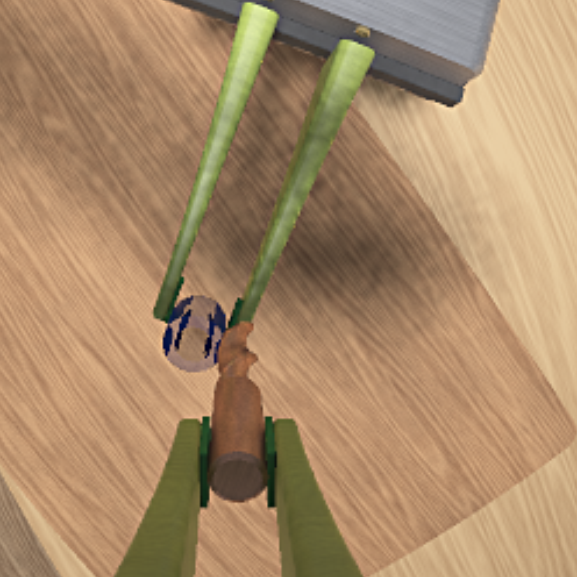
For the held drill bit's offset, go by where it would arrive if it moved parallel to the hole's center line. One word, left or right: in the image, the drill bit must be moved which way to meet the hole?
left
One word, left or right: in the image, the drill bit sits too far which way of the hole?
right
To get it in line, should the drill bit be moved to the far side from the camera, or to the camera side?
To the far side from the camera, 11.4 mm.
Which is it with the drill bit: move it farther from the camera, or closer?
Move it farther from the camera, 11.4 mm.
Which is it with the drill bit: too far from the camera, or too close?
Too close to the camera, 11.4 mm.
